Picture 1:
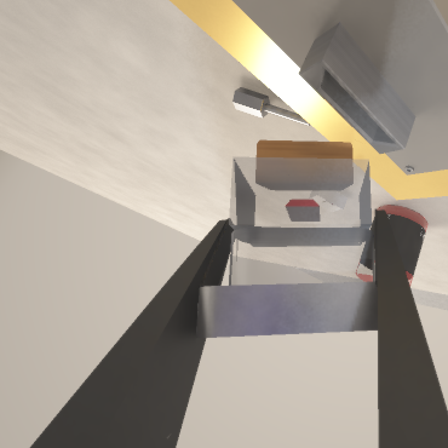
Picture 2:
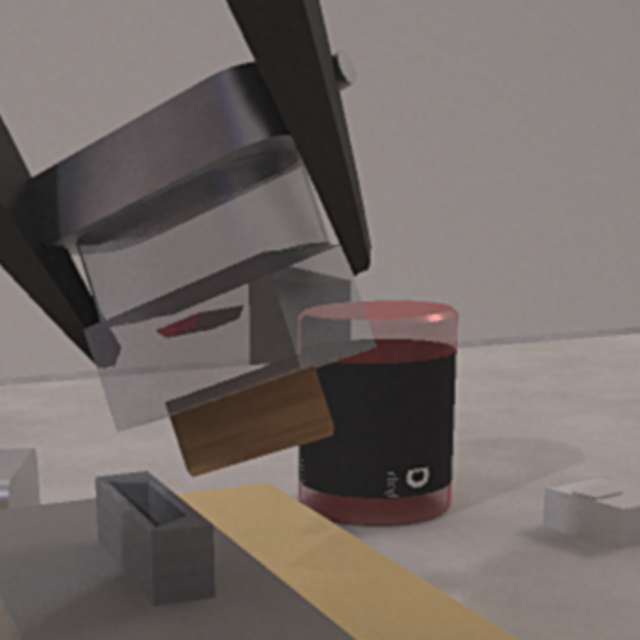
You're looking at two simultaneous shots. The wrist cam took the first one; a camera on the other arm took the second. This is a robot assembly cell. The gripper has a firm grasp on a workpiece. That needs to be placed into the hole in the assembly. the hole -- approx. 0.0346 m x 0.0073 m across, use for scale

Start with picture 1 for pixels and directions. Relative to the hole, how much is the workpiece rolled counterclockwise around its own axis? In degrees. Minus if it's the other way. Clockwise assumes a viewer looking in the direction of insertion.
41.0

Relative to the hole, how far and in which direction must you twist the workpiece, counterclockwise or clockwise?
Twist it 41.0° clockwise.

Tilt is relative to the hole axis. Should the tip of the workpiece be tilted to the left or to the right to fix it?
The tip should be tilted to the right.

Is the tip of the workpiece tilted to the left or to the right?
The tip is tilted to the left.

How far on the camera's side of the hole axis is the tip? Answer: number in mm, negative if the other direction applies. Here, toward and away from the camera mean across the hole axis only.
-22.1

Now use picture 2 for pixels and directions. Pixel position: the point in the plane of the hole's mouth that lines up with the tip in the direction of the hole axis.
(267, 482)

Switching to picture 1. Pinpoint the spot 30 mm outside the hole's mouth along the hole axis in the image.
(322, 196)

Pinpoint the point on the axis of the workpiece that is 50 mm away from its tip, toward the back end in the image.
(305, 281)

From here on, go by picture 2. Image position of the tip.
(267, 454)

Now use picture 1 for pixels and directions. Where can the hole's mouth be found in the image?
(355, 115)

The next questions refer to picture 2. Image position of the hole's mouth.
(149, 497)

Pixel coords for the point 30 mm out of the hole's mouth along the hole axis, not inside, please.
(143, 343)

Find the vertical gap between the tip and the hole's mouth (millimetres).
5.7 mm

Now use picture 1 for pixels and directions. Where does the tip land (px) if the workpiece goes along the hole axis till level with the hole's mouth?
(311, 133)

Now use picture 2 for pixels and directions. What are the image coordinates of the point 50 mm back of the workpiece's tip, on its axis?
(189, 212)

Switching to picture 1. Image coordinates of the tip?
(306, 145)

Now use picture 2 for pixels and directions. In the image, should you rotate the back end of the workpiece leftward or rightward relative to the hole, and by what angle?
Rightward, 16.5°

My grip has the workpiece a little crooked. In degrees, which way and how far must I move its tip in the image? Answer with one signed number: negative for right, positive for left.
16.5°

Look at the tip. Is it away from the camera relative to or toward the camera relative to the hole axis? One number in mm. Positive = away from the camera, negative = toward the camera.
9.1

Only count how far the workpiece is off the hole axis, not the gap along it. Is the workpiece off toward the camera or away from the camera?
away from the camera
